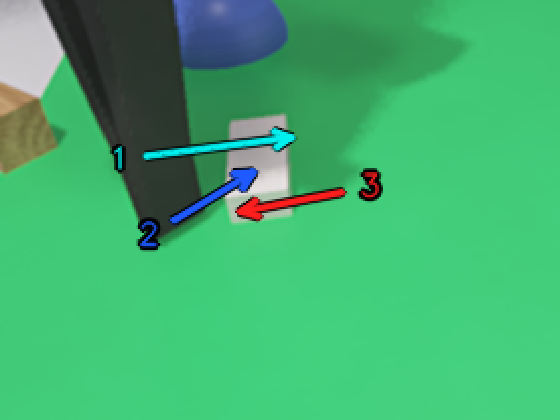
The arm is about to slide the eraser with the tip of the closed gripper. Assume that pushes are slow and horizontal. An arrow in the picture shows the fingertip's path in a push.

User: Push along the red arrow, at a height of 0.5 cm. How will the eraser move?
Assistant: It slides, and turns clockwise by about 35° (seen from above).
